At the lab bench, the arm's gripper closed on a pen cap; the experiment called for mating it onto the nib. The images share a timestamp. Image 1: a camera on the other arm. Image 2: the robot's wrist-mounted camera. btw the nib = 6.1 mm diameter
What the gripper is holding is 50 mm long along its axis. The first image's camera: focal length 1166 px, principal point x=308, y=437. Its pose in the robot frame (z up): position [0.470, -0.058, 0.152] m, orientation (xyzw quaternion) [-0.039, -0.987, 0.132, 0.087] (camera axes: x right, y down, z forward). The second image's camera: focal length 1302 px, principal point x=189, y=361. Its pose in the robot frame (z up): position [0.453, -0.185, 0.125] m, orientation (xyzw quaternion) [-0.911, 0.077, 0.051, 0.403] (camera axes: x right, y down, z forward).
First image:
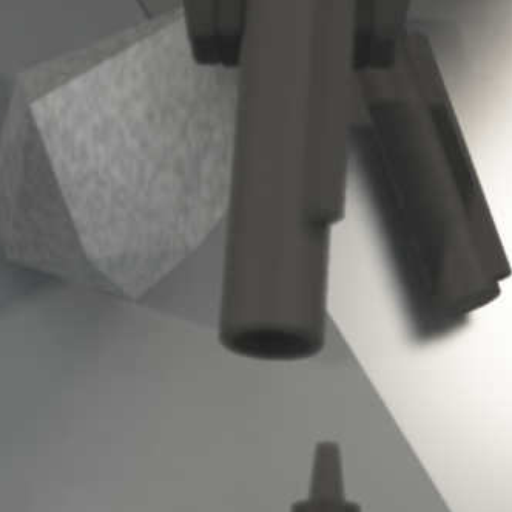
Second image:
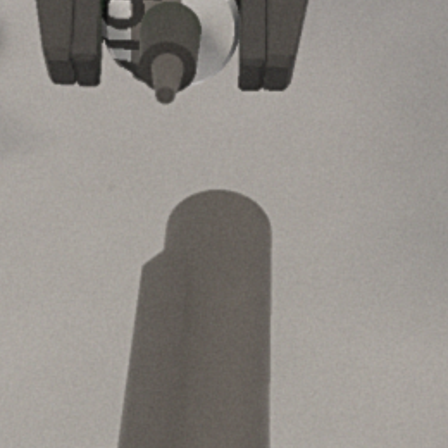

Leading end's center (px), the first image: x=271, y=344
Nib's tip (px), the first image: x=327, y=444
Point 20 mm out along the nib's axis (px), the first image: x=333, y=214
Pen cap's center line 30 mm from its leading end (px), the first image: x=290, y=44
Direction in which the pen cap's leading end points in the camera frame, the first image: [-0.05, 0.97, -0.25]
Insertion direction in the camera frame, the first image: [-0.03, 0.97, -0.25]
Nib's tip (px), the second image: x=165, y=95
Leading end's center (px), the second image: x=218, y=231
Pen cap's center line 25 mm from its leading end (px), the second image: x=205, y=430
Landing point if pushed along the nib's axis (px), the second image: x=220, y=164
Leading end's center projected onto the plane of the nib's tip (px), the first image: x=266, y=464
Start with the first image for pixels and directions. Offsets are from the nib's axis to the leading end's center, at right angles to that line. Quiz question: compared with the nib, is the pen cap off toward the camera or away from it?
Away from it
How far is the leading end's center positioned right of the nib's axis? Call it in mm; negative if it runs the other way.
-5.0
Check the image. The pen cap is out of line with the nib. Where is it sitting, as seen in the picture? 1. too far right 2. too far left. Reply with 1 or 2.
2
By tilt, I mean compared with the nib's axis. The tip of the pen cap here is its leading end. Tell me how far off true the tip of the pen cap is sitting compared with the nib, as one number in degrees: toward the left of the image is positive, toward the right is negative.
2°
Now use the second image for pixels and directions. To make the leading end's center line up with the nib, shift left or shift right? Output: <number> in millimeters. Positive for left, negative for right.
5.4
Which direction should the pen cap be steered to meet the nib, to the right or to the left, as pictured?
It should be steered to the left.
